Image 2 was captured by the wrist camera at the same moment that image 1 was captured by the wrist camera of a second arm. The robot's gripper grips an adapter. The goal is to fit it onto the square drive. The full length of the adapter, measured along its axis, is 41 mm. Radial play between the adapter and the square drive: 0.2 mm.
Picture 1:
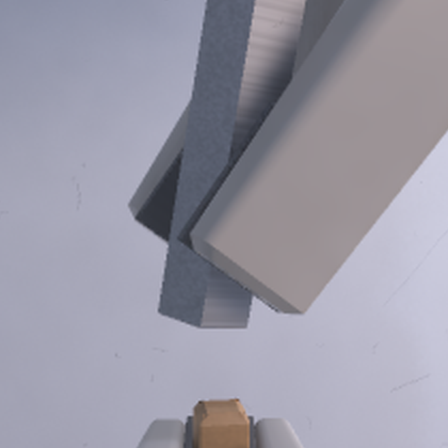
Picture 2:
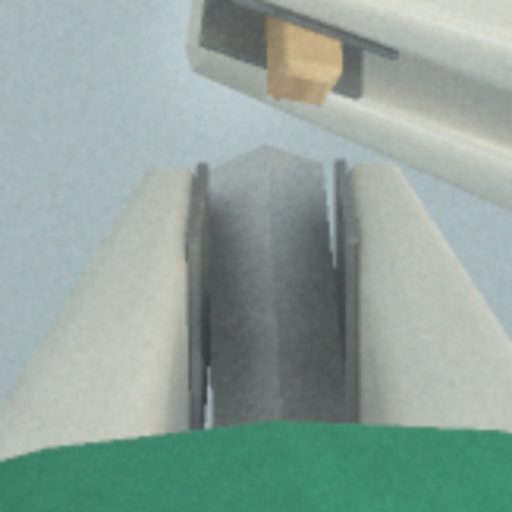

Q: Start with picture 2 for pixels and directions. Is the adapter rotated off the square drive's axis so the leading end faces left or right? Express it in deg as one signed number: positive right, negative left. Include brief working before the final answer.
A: Leading end at (266, 186)
20 mm back along its center line: (276, 366)
If it were straight, that would be at (267, 384)
The difference has a component of 9.6 px right
At about 11.57 px/mm, that's 9.6 / 11.57 = 0.8 mm
Its rear end leans asin(0.8 / 20) = 2° that way, so its leading end points left
So: -2

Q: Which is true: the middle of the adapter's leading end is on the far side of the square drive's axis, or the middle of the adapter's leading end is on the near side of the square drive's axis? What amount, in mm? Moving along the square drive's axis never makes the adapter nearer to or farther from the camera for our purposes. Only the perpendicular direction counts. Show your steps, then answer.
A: Picture 2: leading end at (266, 186), square drive at (304, 90)
Picture 1: leading end at (204, 315), square drive at (221, 406)
Let g be the gap along the axis, d the offset away from picture 2's camera, and s the offset to the right in picture 2
s ≈ -4.0 mm
In picture 2 it looks 9.0 mm out along the axis: 0.81 g + 0.58 d + 0.01 s = 9.0
In picture 1 it looks -2.3 mm across the axis (right is positive): -0.89 d + 0.46 s = -2.3
Solving: g = 10.8 mm, d = 0.5 mm
So: far side, 0.5 mm

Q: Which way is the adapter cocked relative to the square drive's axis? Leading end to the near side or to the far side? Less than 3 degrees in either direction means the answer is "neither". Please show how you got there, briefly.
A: If it were straight, the adapter would be seen about 58° from end-on
It's seen about 50° from end-on
Its rear end leans 58 - 50 = 8° to the near side, so its leading end points to the far side
So: far side

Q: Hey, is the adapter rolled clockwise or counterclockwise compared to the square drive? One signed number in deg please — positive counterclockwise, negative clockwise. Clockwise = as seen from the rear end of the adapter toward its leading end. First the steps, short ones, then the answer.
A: Across its leading end, its midline runs from (208, 189) to (322, 183)
Matched to the square drive, that would run from (211, 177) to (319, 194)
So it's rolled about 18° counterclockwise
So: 18

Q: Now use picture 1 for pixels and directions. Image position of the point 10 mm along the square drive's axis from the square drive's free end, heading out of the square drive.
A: (222, 329)

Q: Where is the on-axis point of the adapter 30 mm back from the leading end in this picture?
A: (244, 73)

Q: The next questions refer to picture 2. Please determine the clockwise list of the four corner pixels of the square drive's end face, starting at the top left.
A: (288, 71), (337, 80), (320, 109), (272, 101)

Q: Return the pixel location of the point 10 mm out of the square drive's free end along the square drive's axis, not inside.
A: (307, 175)

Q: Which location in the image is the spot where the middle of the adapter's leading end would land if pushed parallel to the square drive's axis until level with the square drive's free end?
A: (265, 94)

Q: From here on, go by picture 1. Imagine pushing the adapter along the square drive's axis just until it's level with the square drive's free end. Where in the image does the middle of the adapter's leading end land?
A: (203, 395)

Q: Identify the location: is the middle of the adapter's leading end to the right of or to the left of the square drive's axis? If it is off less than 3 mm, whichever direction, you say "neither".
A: neither
